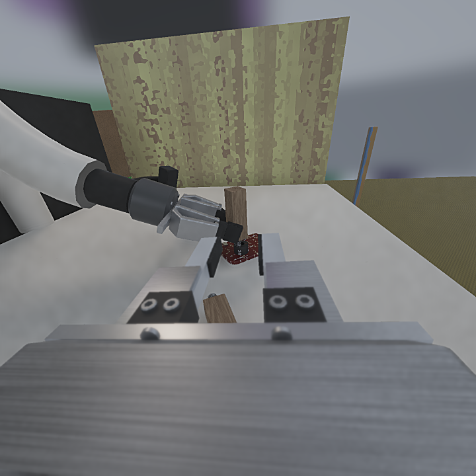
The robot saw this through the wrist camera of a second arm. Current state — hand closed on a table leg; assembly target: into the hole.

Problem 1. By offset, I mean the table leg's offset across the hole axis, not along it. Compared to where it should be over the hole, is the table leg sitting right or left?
left
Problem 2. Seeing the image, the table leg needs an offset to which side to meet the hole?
The right
